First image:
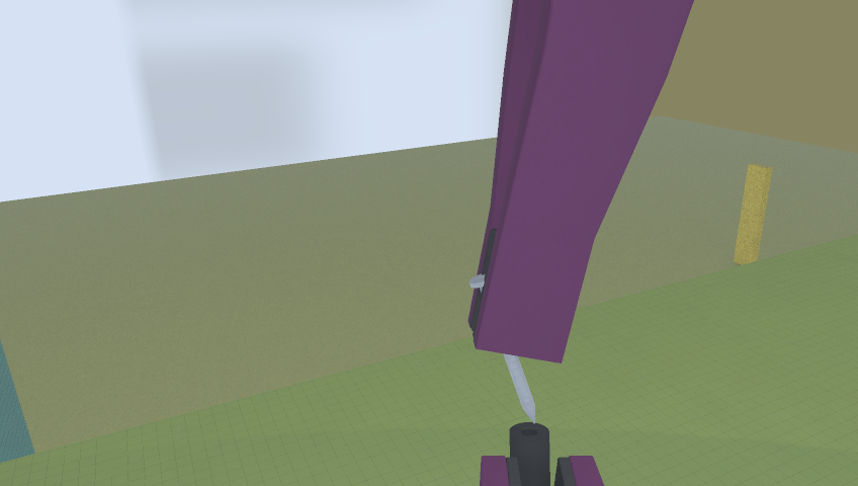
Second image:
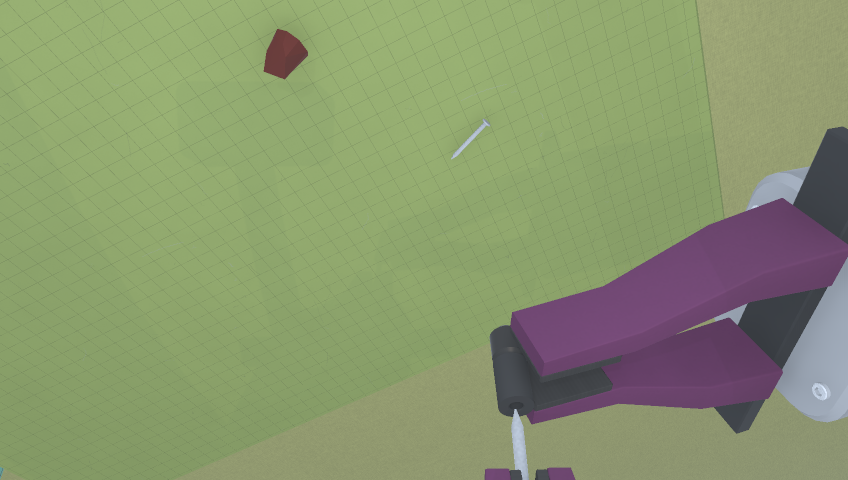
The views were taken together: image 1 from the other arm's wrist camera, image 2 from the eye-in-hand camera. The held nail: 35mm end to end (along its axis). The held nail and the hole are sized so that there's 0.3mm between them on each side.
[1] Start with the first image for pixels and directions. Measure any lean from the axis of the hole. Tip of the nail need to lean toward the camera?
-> Yes
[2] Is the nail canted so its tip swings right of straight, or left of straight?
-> Right
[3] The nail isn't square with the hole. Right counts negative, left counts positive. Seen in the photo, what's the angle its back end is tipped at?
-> 17°
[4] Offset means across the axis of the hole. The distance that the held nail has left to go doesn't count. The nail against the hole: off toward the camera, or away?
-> away
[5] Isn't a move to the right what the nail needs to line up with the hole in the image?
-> No
